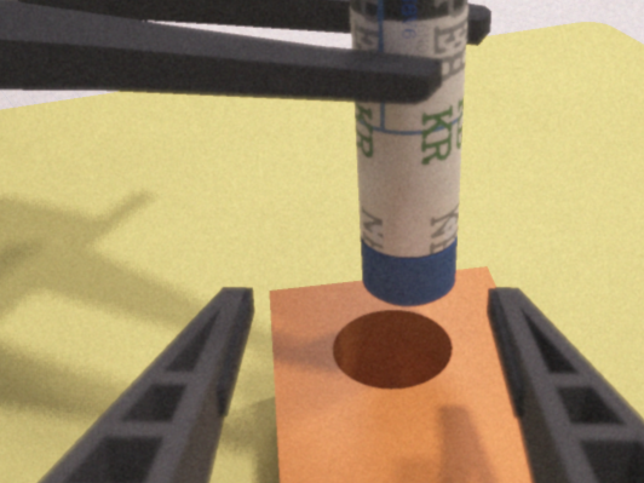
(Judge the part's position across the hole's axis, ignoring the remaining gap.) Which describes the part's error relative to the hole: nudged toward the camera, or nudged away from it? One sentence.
It's nudged away from the camera.

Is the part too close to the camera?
No.

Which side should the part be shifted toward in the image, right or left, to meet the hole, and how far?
Left, 3.5 mm
